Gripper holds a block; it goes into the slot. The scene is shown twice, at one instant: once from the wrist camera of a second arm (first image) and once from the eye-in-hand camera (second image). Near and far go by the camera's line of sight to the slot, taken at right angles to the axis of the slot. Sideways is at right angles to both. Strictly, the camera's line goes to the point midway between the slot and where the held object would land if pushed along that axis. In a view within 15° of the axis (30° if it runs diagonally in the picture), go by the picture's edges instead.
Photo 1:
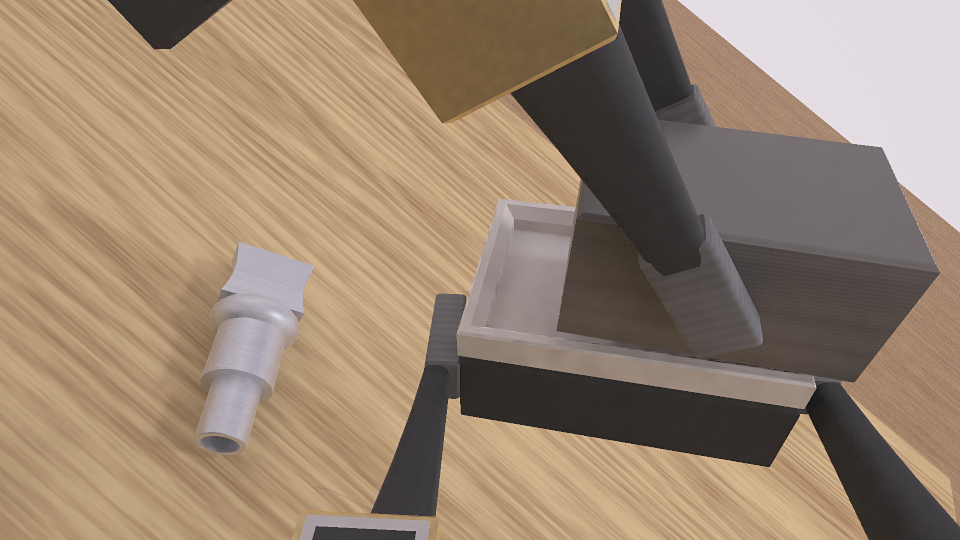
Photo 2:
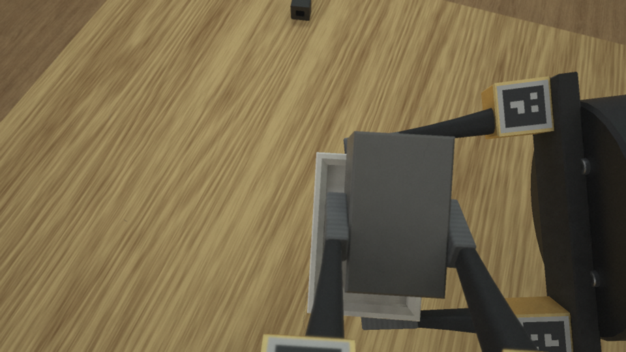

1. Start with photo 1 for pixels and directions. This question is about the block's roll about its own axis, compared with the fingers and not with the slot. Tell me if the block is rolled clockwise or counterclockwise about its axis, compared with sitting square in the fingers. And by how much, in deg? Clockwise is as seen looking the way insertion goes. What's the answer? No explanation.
0 degrees
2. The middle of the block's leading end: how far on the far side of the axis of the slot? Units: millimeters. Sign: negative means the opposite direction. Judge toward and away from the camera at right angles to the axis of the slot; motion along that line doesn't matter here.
-2.4
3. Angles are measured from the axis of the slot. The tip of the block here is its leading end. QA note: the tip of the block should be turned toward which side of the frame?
Right
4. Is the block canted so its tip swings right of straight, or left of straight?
Left
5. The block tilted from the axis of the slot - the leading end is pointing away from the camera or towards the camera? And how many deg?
1 degree away
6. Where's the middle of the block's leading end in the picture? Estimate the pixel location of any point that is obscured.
(695, 295)
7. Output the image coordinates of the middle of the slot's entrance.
(631, 276)
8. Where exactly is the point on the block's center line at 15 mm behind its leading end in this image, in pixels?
(723, 225)
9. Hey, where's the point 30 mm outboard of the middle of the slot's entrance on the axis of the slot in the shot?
(665, 118)
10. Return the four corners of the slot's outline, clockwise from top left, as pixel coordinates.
(514, 210), (760, 238), (784, 361), (485, 318)
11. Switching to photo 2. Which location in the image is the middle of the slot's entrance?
(368, 237)
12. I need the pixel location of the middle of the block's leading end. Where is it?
(384, 207)
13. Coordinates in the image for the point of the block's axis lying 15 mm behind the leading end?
(393, 212)
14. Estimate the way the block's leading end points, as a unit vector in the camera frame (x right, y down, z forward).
[0.01, -0.01, 1.00]
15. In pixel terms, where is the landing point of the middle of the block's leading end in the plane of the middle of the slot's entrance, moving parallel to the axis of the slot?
(383, 207)
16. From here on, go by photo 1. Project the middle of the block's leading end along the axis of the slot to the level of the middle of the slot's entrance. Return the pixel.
(693, 301)
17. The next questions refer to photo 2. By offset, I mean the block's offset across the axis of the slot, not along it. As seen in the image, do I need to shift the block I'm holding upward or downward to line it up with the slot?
downward
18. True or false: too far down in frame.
False
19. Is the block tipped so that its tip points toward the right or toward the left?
Its tip points toward the left.
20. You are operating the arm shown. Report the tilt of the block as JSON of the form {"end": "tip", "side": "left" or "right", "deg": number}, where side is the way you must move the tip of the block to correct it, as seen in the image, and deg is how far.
{"end": "tip", "side": "right", "deg": 2}
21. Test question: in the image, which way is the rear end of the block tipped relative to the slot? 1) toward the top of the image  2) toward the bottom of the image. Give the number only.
1
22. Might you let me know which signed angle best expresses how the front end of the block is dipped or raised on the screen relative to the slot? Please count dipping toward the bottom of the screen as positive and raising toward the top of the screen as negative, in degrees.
+2°
